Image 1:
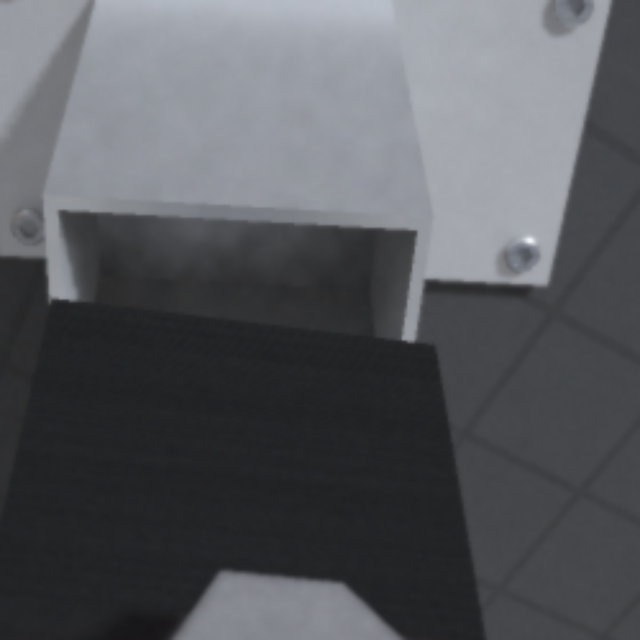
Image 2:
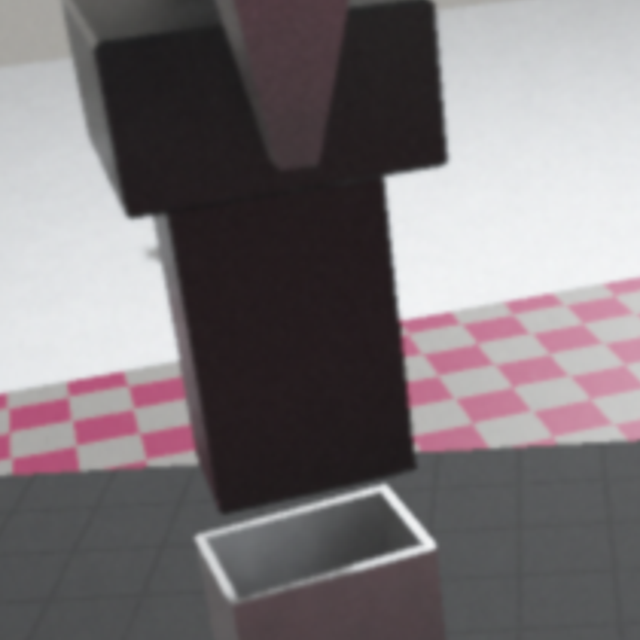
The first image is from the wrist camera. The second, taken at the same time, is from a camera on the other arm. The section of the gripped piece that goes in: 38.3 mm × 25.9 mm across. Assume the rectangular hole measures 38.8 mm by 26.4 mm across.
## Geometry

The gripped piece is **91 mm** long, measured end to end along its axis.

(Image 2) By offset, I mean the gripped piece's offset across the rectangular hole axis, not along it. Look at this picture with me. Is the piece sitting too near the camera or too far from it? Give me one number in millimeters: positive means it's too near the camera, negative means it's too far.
+1.4 mm
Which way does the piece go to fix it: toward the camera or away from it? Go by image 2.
Away from the camera, 1.4 mm.
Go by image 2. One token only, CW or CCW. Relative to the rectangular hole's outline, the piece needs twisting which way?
CCW
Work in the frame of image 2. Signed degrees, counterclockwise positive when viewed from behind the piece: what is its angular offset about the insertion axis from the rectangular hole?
-4
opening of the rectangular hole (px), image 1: [233, 335]
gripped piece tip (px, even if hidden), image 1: [232, 429]
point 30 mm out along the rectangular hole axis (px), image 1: [228, 484]
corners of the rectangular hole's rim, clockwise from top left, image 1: [57, 210], [417, 230], [387, 444], [70, 428]
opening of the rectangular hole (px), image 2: [313, 541]
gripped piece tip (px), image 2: [305, 467]
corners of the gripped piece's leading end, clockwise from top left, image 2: [203, 462], [377, 424], [409, 472], [225, 514]
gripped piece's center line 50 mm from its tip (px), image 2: [269, 223]
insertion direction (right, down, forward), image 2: [0.06, 0.88, 0.46]
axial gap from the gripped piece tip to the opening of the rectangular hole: 17.6 mm
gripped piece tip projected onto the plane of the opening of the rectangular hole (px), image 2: [316, 544]
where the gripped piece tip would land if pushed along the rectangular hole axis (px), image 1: [234, 346]
